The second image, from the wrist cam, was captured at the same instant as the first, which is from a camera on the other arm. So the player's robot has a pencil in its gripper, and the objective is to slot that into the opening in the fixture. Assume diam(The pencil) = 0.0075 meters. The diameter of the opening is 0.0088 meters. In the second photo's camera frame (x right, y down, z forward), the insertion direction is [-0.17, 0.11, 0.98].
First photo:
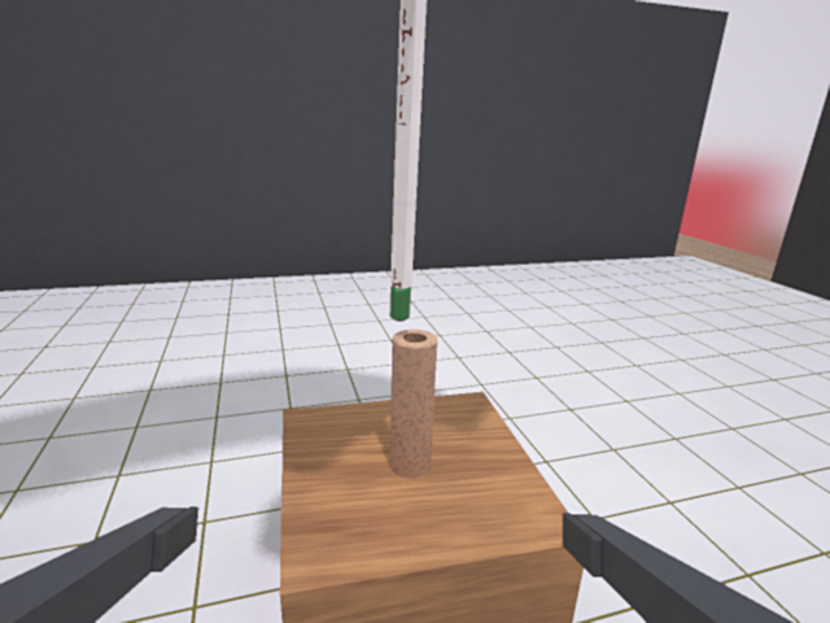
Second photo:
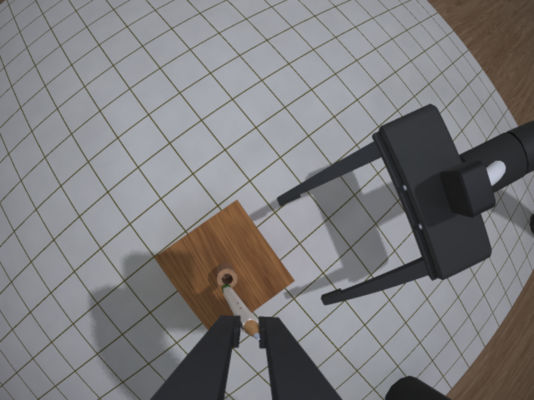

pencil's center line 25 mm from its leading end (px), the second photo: (229, 293)
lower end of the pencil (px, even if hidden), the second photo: (226, 288)
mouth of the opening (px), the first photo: (415, 337)

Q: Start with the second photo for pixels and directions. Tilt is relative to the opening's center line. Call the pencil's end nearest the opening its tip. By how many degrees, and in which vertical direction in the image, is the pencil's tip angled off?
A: 2° down

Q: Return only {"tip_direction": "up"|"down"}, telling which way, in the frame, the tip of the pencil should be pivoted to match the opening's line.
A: {"tip_direction": "up"}

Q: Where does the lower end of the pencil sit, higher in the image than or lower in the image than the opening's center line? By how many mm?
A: lower, 7 mm
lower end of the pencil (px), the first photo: (399, 318)
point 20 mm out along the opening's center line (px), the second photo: (228, 283)
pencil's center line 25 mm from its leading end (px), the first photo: (402, 252)
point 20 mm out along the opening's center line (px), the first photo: (417, 284)
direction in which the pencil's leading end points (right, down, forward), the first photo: [-0.05, 0.91, 0.41]
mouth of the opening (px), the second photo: (227, 279)
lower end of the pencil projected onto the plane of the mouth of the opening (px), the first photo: (399, 333)
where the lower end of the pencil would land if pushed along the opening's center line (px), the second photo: (225, 287)

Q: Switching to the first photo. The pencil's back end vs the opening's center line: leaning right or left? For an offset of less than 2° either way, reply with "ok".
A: ok
